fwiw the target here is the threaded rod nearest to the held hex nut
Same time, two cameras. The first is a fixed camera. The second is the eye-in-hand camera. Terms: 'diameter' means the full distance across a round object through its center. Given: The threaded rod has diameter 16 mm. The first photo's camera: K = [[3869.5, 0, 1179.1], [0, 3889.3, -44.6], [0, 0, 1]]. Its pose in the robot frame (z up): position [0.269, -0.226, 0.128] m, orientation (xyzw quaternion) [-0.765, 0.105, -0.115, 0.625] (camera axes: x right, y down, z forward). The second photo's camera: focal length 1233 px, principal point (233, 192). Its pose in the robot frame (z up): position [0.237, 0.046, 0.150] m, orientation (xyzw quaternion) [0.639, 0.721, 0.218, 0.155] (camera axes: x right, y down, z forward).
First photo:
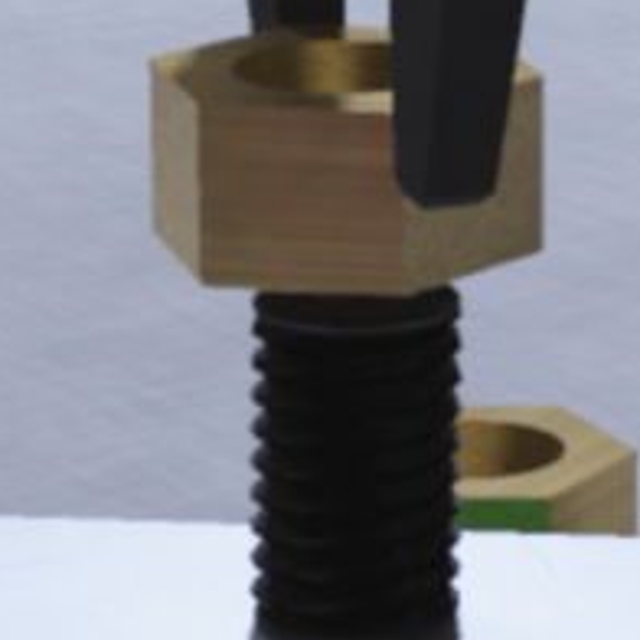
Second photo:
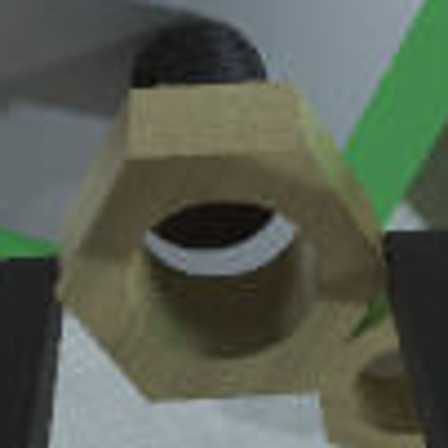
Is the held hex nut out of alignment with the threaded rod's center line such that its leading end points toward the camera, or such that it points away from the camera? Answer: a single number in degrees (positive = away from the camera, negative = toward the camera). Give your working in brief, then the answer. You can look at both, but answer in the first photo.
If it were straight, the held hex nut would be seen about 75° from end-on
It's seen about 74° from end-on
Its back end leans 75 - 74 = 1° toward the camera, so its leading end points away from the camera
So: 1
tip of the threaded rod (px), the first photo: (357, 292)
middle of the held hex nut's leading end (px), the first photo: (348, 243)
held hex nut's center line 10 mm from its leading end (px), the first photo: (346, 113)
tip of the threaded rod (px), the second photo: (207, 189)
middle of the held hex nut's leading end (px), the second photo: (218, 204)
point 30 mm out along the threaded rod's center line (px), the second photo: (221, 385)
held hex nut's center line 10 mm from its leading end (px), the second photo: (222, 260)
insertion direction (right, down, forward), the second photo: [-0.06, -0.51, 0.86]
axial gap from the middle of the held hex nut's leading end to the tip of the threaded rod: 3.6 mm
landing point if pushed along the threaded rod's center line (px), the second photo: (216, 185)
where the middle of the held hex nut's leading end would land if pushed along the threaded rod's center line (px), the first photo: (347, 290)

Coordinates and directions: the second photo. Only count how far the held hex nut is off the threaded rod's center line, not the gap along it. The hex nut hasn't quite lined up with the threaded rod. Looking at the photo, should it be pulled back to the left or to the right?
It should be pulled back to the left.

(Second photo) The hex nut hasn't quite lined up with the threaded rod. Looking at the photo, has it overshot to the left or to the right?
It has overshot to the right.
